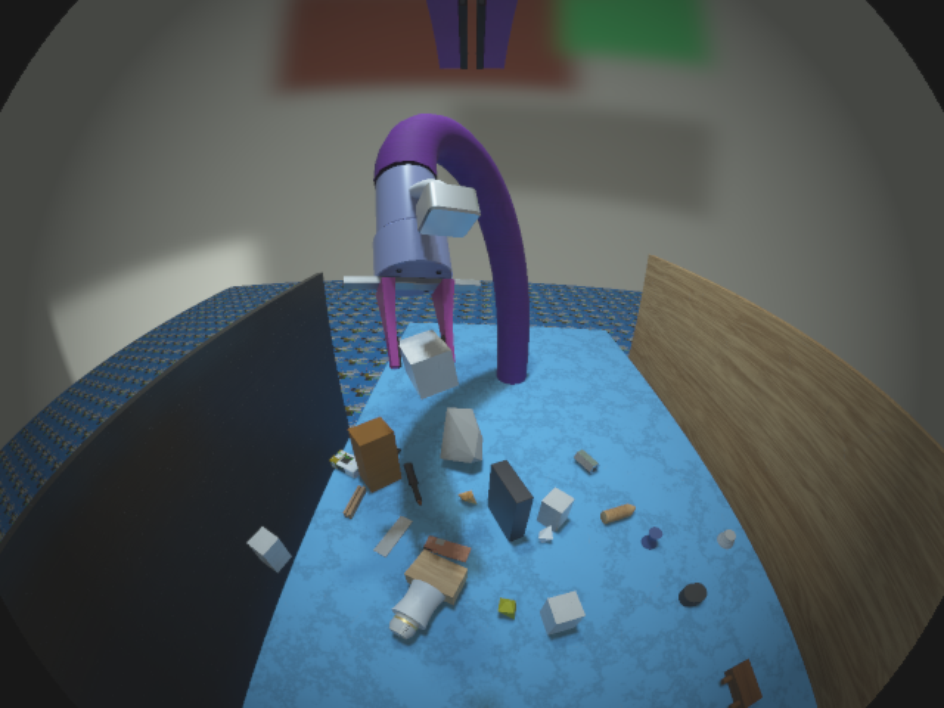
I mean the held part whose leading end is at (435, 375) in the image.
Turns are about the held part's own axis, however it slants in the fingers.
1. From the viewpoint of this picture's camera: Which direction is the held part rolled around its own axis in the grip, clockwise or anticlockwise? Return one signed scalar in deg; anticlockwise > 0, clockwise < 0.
18
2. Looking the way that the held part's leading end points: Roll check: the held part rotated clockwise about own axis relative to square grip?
yes
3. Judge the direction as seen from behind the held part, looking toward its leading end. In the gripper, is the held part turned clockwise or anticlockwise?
clockwise
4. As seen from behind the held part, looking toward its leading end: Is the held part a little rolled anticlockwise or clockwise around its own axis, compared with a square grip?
clockwise
